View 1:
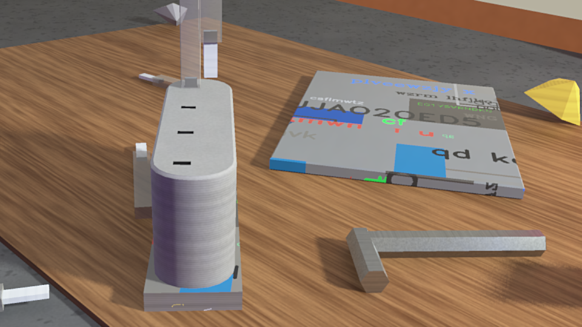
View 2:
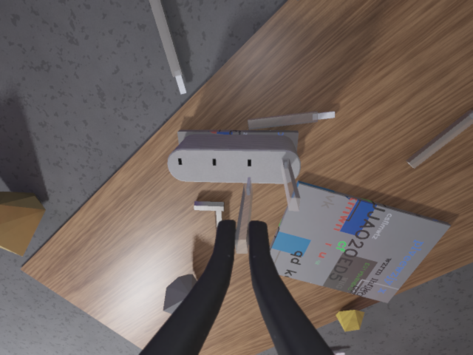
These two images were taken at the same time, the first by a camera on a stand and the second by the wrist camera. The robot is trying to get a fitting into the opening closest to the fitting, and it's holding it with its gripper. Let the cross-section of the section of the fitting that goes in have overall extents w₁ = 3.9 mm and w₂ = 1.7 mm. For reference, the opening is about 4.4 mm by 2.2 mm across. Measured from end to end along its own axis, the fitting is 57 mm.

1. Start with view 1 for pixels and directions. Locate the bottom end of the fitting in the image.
(210, 76)
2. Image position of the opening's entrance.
(188, 107)
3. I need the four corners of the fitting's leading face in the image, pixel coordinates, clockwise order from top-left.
(203, 76), (216, 75), (217, 77), (204, 77)
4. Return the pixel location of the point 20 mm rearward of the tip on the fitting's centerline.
(210, 10)
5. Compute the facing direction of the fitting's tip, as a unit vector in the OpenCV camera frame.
[-0.04, 0.91, 0.42]
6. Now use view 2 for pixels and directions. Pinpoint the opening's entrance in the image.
(249, 162)
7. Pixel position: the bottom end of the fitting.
(249, 180)
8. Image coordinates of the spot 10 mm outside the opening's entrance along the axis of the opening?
(248, 169)
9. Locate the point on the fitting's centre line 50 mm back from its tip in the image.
(242, 234)
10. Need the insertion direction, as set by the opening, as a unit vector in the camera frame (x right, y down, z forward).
[0.08, -0.45, 0.89]
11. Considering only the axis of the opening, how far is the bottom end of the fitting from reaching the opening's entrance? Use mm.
9.6 mm
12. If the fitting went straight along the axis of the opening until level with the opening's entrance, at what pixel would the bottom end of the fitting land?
(250, 173)
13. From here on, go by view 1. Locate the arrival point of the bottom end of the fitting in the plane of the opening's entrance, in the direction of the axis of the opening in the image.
(210, 106)
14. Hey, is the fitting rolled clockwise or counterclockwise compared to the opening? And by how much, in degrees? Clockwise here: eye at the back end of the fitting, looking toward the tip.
Can't tell exactly from this view: somewhere between 15.0 degrees clockwise and 20.0 degrees counterclockwise. A closer look or another angle would help.
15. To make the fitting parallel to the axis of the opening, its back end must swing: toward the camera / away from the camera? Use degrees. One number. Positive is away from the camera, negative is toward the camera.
0.9
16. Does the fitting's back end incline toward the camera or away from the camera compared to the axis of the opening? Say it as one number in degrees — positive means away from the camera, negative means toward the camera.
-0.9
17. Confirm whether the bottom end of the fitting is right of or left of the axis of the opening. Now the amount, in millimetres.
right, 6.7 mm
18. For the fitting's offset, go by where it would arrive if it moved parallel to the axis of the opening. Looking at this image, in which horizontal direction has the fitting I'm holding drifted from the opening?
To the right.
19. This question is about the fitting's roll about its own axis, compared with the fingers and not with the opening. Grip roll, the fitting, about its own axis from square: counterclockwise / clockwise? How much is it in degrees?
Hard to tell from this view: somewhere between 19.0 degrees clockwise and 17.0 degrees counterclockwise. A closer look or another angle would help.
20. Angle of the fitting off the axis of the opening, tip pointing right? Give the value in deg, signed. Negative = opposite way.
0.5
